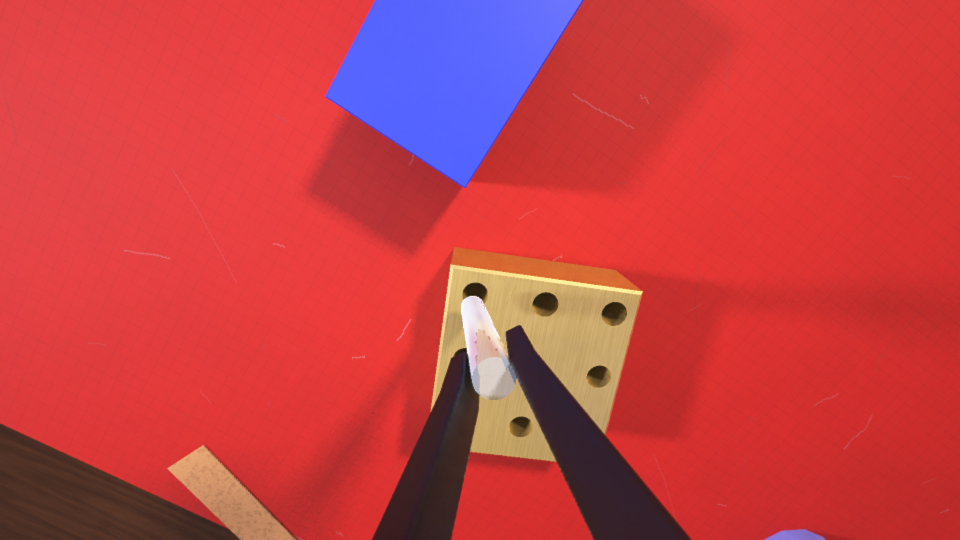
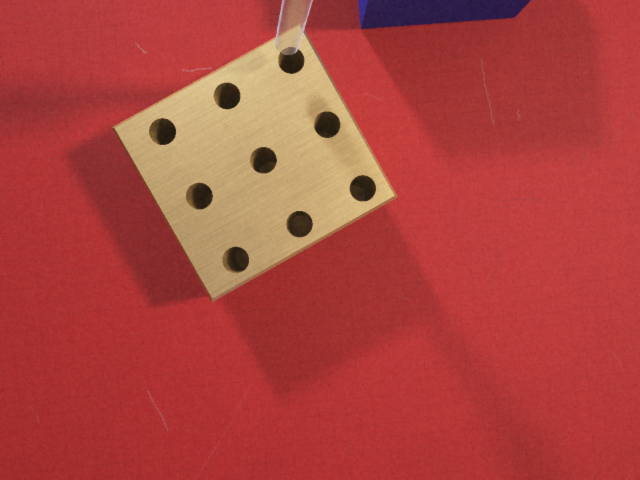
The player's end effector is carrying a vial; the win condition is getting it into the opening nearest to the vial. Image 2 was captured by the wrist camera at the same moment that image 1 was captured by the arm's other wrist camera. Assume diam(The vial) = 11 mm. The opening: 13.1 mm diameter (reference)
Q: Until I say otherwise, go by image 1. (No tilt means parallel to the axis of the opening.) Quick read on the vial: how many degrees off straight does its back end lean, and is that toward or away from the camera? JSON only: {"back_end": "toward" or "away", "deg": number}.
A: {"back_end": "toward", "deg": 9}
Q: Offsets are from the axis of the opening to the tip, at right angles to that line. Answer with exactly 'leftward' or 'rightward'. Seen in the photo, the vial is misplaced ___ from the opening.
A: leftward
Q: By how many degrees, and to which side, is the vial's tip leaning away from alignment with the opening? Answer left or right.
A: 3 degrees, left
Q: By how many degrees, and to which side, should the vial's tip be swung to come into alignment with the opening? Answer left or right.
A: 3 degrees, right
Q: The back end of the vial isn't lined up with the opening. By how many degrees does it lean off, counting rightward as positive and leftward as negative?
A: +3°
